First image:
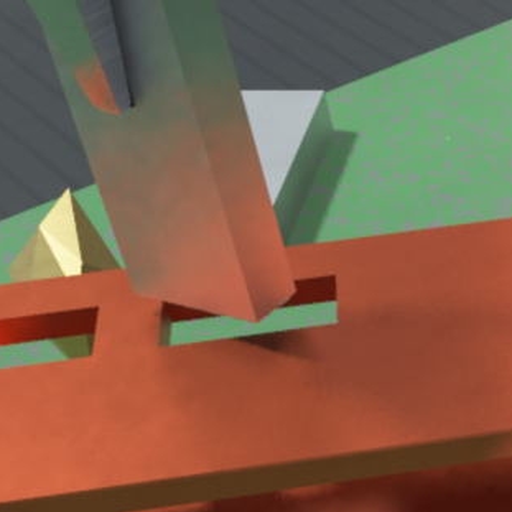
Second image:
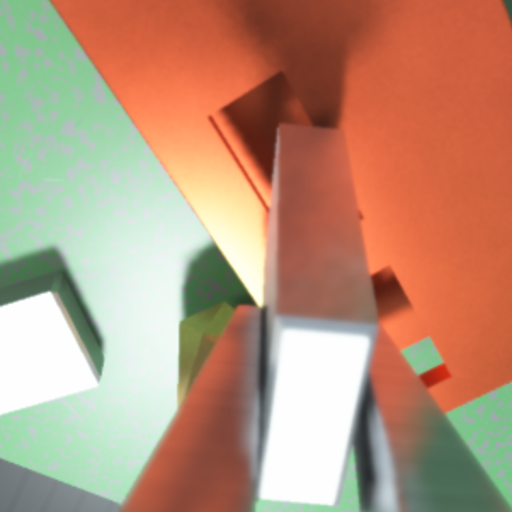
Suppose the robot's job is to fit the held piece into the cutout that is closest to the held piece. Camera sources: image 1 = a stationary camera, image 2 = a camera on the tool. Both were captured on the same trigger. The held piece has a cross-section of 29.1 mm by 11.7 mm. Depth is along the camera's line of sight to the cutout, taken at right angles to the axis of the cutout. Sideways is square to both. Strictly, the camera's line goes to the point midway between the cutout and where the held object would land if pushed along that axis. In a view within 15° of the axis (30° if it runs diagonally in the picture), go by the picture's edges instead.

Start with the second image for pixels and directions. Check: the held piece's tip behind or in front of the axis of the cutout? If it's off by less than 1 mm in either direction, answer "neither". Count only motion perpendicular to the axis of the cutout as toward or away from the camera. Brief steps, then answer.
The second image: tip at (301, 199), cutout at (288, 169)
The first image: tip at (216, 298), cutout at (248, 310)
Let g be the gap along the axis, d the offset away from the second image's camera, and s the offset to the right in the second image
s ≈ 0.8 mm
In the second image it looks 5.9 mm out along the axis: 0.35 g + 0.94 d - 0.01 s = 5.9
In the first image it looks 3.5 mm out along the axis: 0.83 g + 0.25 d - 0.5 s = 3.5
Solving: g = 3.2 mm, d = 5.1 mm
Answer: behind
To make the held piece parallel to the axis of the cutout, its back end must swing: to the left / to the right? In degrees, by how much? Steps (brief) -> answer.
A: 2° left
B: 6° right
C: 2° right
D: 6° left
Tip at (301, 199)
50 mm back along its center line: (307, 354)
If it were straight, that would be at (339, 338)
The difference has a component of 35.0 px to the left
At about 7.36 px/mm, that's 35.0 / 7.36 = 4.8 mm
Its back end leans asin(4.8 / 50) = 6° that way, so its tip points to the right
Answer: B
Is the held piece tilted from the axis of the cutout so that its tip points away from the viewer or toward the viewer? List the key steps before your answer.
If it were straight, the held piece would be seen about 23° from end-on
It's seen about 25° from end-on
Its back end leans 25 - 23 = 2° away from the viewer, so its tip points toward the viewer
Answer: toward
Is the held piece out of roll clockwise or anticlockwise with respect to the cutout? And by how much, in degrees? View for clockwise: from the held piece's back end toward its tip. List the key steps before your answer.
Across its tip, its midline runs from (277, 197) to (325, 201)
Matched to the cutout, that would run from (280, 210) to (323, 187)
So it's rolled about 36° clockwise
Answer: 36° clockwise
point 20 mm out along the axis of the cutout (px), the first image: (220, 220)
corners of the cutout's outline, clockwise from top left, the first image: (162, 297), (336, 274), (337, 322), (157, 347)
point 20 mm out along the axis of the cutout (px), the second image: (299, 210)
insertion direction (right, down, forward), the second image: [-0.05, -0.54, 0.84]
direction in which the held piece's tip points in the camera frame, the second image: [0.03, -0.58, 0.81]
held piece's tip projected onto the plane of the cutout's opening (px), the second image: (299, 193)
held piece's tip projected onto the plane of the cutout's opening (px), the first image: (221, 312)
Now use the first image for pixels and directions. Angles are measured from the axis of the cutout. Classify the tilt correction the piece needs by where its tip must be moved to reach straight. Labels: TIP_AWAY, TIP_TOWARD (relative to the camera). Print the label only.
TIP_AWAY
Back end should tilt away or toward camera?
toward
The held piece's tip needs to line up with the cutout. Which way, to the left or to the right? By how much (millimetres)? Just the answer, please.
4.9 mm right
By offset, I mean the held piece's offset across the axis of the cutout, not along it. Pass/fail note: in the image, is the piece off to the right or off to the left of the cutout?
Off to the left
